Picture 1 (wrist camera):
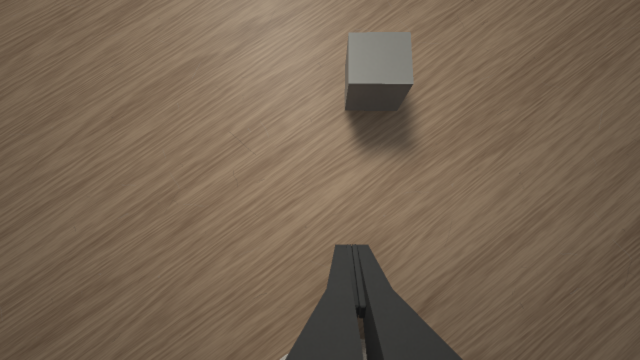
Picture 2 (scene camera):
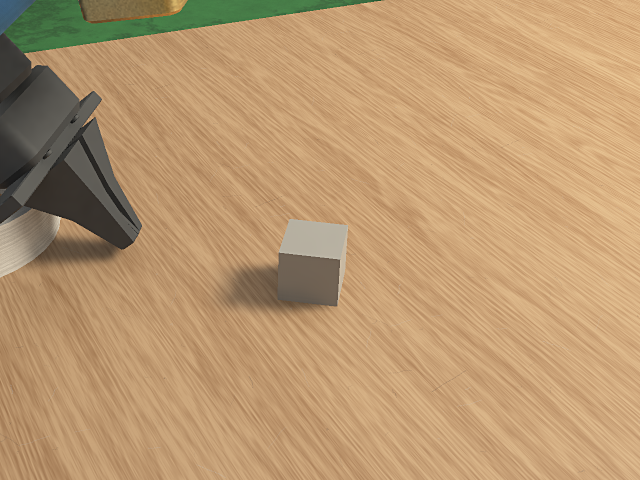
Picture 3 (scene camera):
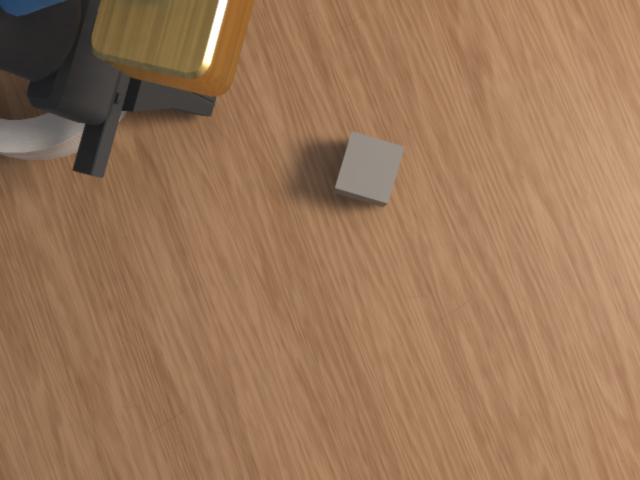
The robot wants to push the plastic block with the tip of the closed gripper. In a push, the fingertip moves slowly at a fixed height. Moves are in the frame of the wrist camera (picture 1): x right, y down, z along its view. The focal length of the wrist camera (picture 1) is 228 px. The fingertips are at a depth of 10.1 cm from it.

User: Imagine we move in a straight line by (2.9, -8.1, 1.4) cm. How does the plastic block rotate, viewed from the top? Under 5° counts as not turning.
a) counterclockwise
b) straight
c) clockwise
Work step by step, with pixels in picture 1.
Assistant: The push goes from (351, 249) to (403, 80).
In picture 1, it goes mostly up.
The center of mass is at (374, 74). Projected to the push's height, it's at (372, 81).
The push's line passes right of the center of mass.
Pushing up, right of the center of mass, turns it counterclockwise.
Answer: a
